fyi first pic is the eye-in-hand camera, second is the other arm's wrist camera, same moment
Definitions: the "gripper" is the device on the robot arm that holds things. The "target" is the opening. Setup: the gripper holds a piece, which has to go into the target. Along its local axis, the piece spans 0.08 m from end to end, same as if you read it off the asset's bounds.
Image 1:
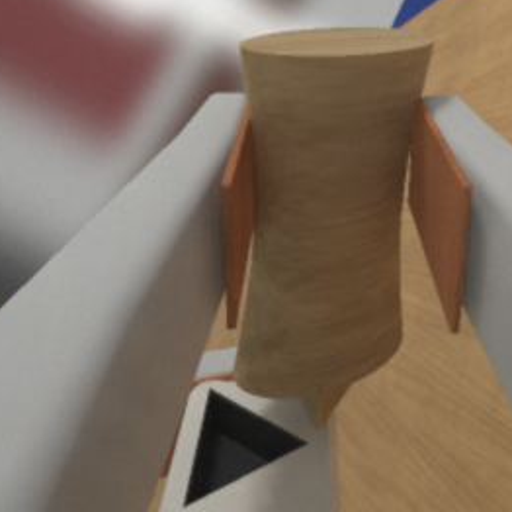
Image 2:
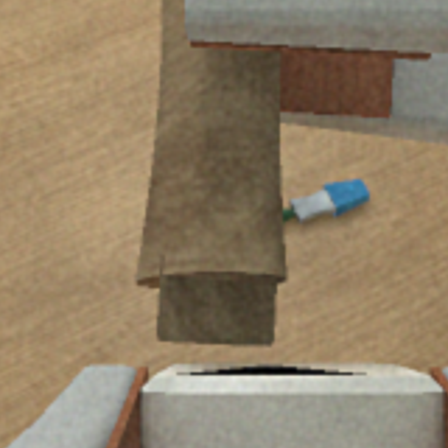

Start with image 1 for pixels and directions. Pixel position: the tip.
[319, 386]
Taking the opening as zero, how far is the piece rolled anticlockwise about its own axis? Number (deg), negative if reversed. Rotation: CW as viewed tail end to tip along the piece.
27
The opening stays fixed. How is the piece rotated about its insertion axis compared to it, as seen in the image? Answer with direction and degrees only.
counterclockwise 27 degrees
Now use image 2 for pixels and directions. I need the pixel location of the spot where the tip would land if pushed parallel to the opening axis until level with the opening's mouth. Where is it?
[202, 363]
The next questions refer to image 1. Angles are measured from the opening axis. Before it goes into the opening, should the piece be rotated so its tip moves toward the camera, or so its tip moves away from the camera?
It should be rotated so its tip moves toward the camera.
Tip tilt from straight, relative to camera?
3° away from the camera.
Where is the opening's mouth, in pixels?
[234, 441]
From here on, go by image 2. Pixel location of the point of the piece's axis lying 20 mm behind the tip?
[208, 223]
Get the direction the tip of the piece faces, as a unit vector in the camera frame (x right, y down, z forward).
[-0.05, 0.99, -0.10]
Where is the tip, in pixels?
[202, 343]
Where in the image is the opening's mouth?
[270, 371]
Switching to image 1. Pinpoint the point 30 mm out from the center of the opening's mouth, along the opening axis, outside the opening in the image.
[231, 314]
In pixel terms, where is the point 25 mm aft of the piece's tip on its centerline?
[326, 291]
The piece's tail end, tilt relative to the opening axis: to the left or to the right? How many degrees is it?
Right, 2°
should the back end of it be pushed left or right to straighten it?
left
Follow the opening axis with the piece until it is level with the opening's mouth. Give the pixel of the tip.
[319, 399]
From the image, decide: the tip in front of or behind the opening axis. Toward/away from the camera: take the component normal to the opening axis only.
Behind
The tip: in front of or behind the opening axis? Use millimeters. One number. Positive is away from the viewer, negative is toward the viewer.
10
